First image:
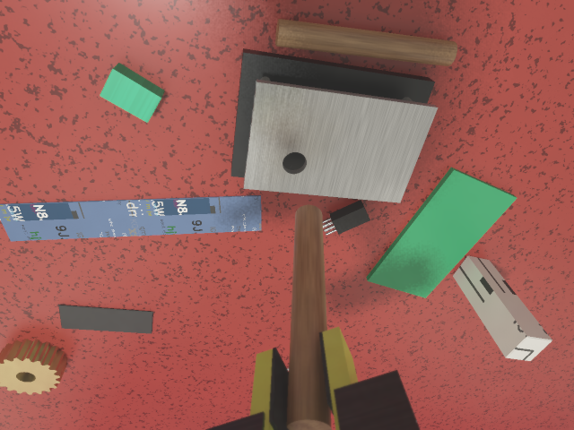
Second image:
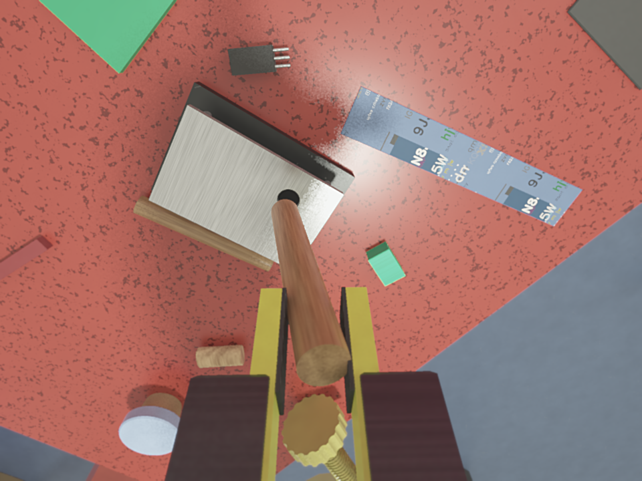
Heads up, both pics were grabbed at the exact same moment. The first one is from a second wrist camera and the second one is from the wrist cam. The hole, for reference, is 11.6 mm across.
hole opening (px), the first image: (294,163)
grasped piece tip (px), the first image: (308,215)
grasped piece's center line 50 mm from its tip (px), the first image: (308,316)
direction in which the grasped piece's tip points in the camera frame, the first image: [0.04, -0.63, 0.77]
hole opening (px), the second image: (288,200)
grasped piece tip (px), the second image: (284,212)
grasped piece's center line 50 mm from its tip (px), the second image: (301,276)
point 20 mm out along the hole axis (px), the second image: (285,215)
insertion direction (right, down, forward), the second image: [-0.02, -0.45, 0.89]
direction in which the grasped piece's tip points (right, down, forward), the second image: [-0.18, -0.44, 0.88]
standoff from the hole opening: 33 mm
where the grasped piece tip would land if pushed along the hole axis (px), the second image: (289,186)
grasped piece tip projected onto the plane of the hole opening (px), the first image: (298,175)
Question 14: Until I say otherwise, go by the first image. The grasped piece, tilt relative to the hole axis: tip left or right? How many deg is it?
right, 9.1°
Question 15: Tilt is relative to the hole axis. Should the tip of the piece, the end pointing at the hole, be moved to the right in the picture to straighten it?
No
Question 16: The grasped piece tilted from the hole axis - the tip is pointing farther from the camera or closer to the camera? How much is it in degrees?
closer, 1.9°
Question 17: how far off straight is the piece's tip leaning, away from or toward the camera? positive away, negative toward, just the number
-1.9°
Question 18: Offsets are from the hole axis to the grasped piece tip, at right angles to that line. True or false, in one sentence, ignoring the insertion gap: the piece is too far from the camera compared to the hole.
True, it is too far from the camera.
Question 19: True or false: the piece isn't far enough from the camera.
False
